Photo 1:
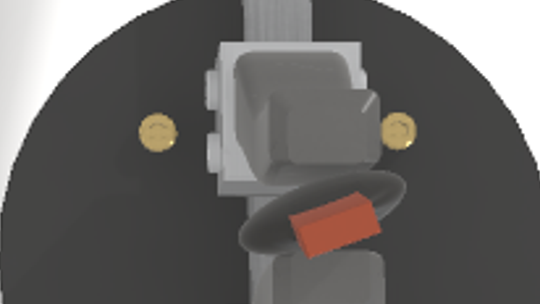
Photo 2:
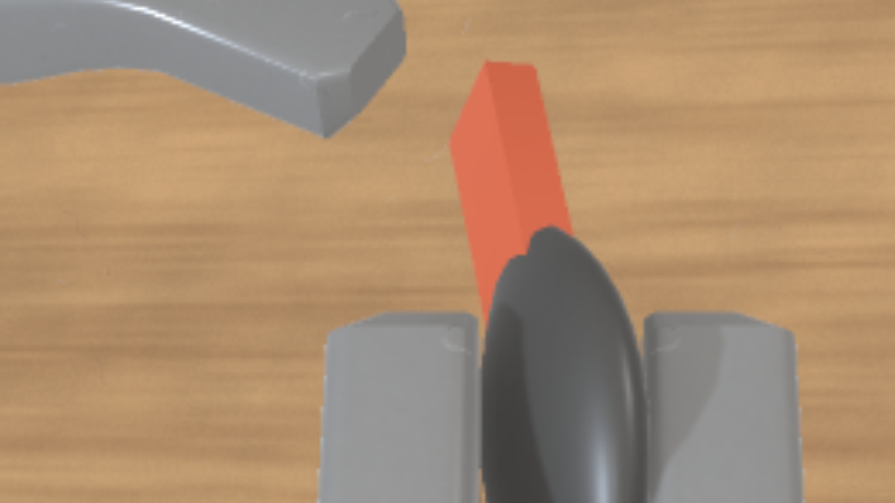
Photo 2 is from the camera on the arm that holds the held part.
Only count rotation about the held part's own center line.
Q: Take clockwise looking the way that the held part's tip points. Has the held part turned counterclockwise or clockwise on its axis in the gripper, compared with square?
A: Clockwise
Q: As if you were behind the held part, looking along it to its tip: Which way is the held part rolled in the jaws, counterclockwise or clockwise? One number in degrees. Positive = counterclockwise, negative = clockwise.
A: -19
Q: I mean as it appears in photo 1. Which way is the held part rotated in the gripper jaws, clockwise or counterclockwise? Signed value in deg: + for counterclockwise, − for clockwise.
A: 19
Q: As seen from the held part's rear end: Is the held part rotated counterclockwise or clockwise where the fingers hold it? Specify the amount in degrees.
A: Clockwise, 19°
